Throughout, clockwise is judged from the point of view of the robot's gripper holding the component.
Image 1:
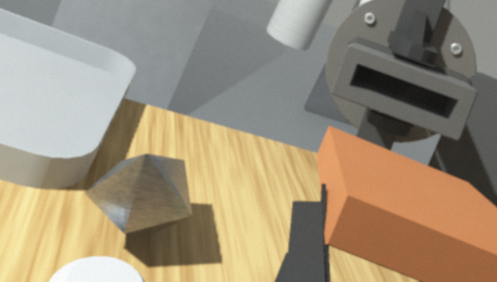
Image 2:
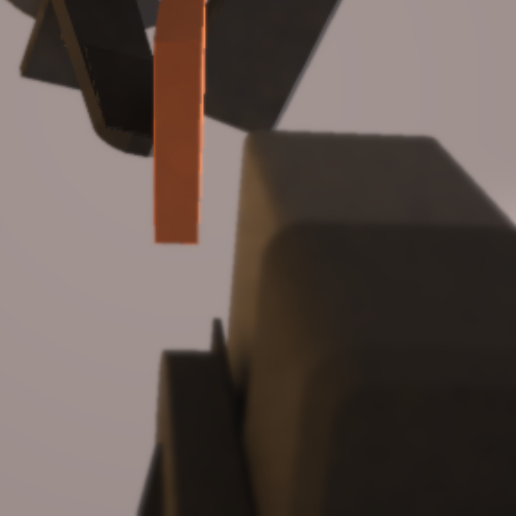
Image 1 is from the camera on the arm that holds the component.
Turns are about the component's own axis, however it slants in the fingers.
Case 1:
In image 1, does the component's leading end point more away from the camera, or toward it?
Away

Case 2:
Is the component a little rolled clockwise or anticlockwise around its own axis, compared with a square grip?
Clockwise

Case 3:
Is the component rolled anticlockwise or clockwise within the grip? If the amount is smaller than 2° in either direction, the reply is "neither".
Clockwise
